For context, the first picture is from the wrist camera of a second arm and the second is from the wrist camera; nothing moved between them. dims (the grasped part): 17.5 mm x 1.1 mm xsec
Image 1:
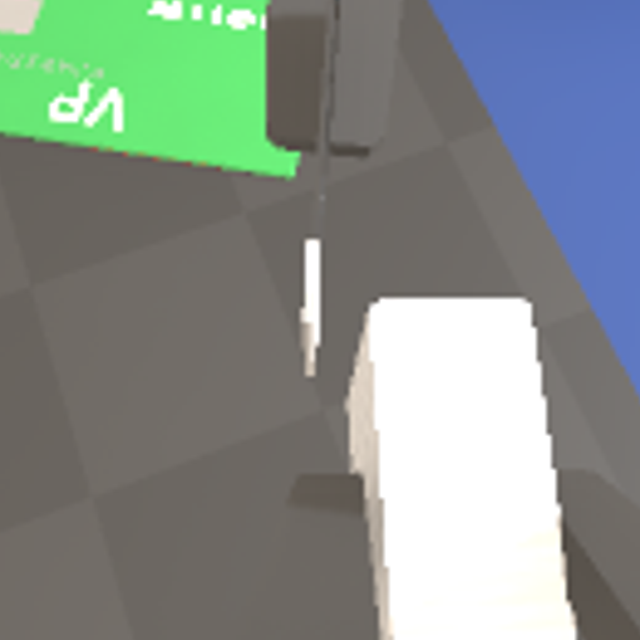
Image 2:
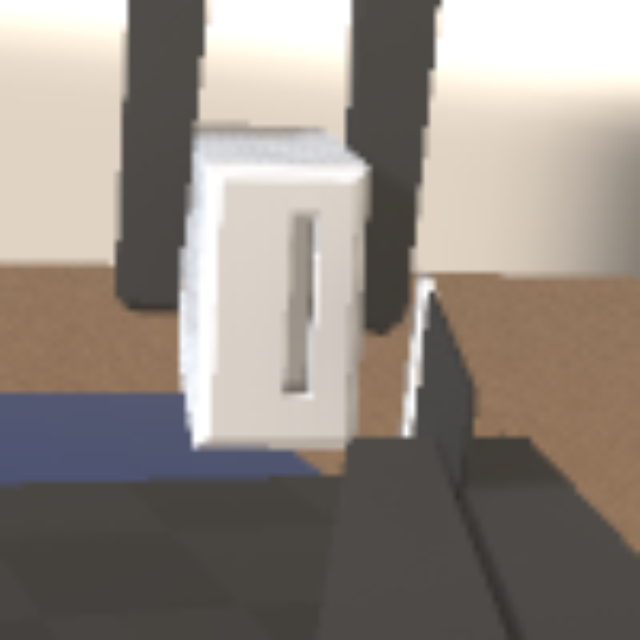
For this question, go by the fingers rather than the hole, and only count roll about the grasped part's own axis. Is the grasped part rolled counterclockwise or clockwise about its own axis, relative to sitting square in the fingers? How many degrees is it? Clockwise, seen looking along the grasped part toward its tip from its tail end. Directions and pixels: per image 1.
6.2 deg clockwise

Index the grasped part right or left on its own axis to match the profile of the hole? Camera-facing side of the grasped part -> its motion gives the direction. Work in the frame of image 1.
right

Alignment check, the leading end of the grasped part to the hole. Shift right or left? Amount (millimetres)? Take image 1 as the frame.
12 mm right

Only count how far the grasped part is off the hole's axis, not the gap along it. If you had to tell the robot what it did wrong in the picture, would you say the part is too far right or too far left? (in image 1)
I'd say it's too far left.

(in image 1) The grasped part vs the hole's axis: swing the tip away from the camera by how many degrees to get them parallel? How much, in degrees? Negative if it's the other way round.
0.7

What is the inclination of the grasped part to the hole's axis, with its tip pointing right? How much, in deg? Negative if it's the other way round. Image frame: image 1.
-6.3

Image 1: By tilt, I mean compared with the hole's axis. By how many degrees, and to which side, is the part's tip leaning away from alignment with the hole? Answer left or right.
6.3 degrees, left

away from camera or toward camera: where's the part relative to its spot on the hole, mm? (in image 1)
away from camera, 3 mm
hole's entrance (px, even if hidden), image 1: (414, 342)
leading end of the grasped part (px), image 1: (308, 350)
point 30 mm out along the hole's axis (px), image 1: (394, 119)
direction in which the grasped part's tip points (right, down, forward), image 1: [-0.05, 0.85, -0.52]
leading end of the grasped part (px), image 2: (414, 353)
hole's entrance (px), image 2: (301, 305)
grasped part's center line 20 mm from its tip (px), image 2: (430, 405)
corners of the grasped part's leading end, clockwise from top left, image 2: (418, 270), (428, 271), (410, 436), (399, 435)
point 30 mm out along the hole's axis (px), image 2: (341, 379)
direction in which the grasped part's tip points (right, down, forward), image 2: [-0.01, -0.03, 1.00]
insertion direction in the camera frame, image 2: [-0.12, -0.03, 0.99]
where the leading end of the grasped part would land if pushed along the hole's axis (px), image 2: (412, 351)
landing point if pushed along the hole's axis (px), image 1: (309, 359)

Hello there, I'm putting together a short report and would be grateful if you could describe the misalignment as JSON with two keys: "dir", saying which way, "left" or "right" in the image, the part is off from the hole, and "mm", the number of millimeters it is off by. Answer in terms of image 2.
{"dir": "right", "mm": 12}

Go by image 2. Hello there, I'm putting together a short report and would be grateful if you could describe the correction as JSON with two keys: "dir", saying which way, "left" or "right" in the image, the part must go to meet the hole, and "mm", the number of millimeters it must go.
{"dir": "left", "mm": 12}
